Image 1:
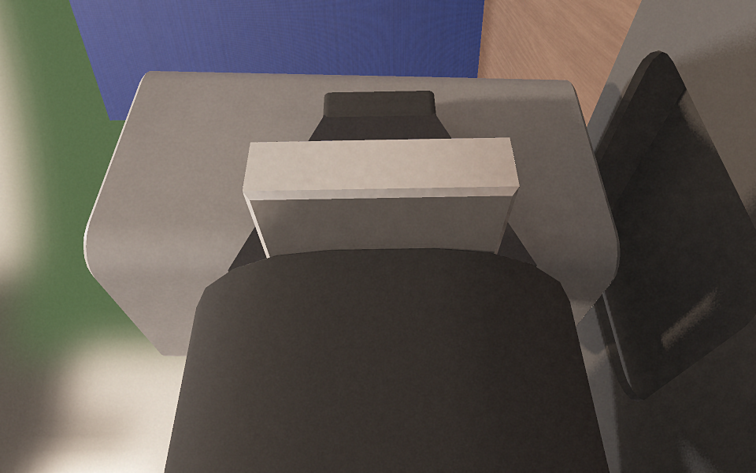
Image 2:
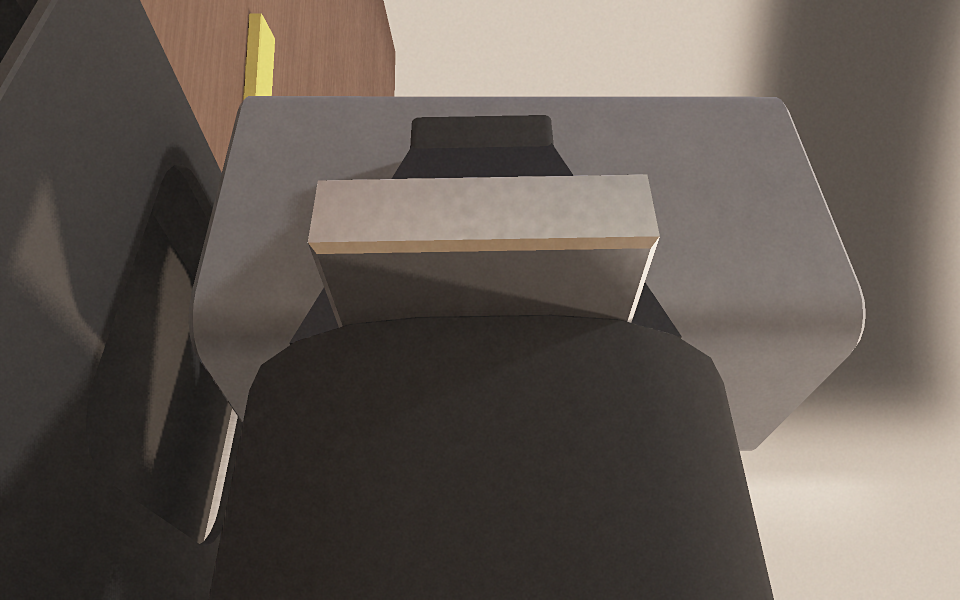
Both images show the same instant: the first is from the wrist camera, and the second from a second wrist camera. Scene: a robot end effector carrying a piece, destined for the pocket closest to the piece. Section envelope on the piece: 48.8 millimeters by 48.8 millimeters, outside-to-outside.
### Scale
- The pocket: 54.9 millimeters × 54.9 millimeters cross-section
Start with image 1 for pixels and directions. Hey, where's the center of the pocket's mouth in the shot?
(640, 234)
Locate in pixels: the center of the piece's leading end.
(556, 226)
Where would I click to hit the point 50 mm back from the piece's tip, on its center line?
(333, 222)
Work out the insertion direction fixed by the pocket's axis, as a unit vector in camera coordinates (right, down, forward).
[1.00, -0.02, 0.00]
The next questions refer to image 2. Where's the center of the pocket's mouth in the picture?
(199, 361)
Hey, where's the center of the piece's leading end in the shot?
(257, 285)
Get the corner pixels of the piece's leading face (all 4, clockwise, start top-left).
(243, 86), (300, 258), (269, 463), (181, 333)
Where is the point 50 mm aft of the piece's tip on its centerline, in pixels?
(544, 283)
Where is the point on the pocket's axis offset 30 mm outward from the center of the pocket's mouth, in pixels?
(366, 359)
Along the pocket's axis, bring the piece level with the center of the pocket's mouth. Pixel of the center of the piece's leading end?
(189, 286)
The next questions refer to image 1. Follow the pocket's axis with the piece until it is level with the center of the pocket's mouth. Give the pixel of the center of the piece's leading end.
(609, 225)
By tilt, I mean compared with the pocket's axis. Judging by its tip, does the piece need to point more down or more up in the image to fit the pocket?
up
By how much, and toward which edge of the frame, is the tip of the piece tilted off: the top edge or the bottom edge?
2.2° toward the bottom edge
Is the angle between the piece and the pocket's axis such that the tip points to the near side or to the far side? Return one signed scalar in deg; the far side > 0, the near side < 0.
+1.2
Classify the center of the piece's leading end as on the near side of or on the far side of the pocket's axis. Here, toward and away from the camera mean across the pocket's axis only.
Far side
